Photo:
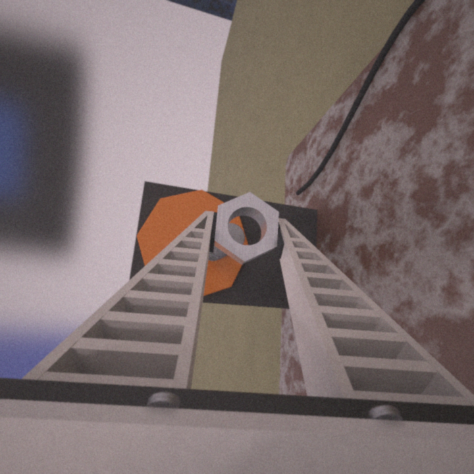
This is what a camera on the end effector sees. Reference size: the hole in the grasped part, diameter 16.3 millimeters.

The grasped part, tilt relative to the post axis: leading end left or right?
right
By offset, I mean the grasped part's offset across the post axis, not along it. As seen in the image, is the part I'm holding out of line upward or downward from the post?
downward
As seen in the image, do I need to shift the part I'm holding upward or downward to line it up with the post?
upward
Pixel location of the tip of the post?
x=231, y=236
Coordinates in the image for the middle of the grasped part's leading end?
x=243, y=232
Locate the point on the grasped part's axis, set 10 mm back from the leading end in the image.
x=246, y=227
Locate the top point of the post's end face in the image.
x=231, y=223
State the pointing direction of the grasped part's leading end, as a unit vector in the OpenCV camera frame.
[-0.08, 0.19, 0.98]
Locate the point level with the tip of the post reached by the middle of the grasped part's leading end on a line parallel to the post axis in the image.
x=232, y=240
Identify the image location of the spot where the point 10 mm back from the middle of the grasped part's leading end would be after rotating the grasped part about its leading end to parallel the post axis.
x=250, y=228
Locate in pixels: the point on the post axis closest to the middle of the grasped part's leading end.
x=242, y=228
